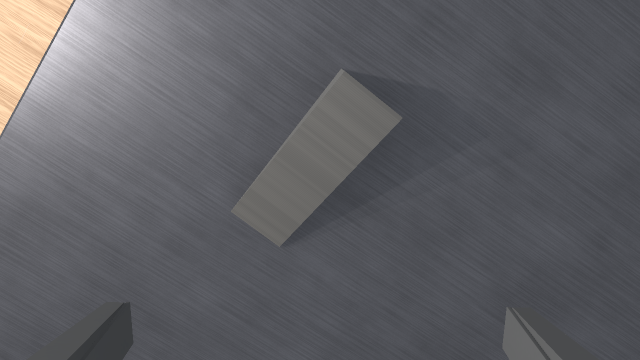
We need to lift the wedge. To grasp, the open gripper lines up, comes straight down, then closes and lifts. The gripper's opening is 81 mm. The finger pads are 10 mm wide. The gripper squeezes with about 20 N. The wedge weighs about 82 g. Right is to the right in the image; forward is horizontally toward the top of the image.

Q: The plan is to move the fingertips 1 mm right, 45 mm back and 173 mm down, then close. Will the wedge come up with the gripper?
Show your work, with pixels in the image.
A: Open fingertips: (251, 240) and (393, 241)
Their height above the table: 19 mm
Way in: clear.
Between the pads: nothing. They close 9 mm short of it.
Answer: No.
